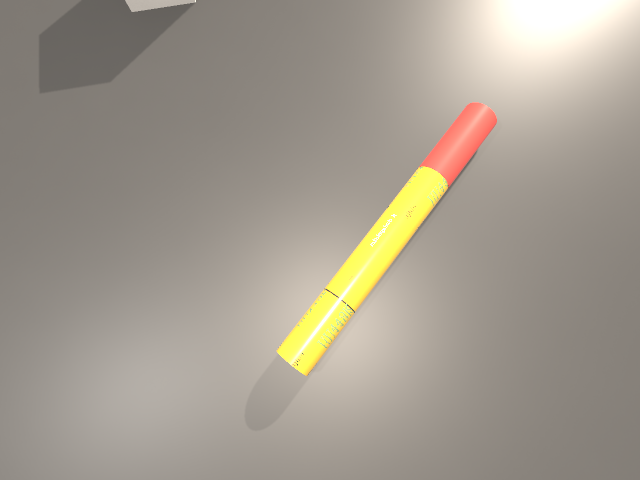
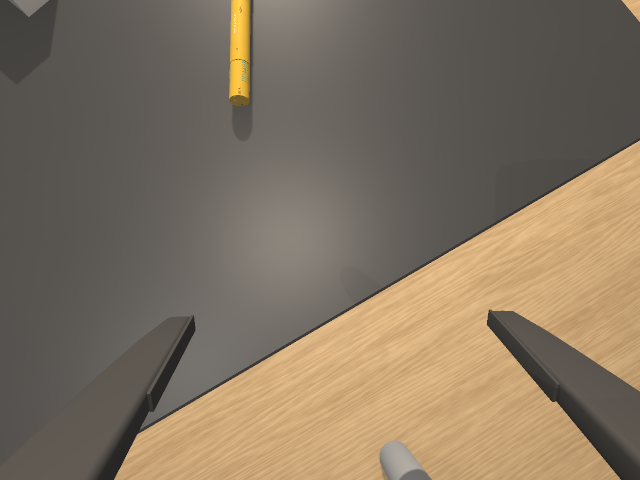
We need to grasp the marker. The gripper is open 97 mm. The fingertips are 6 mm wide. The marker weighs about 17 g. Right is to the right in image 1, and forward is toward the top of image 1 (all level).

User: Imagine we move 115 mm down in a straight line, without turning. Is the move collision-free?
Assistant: Yes.
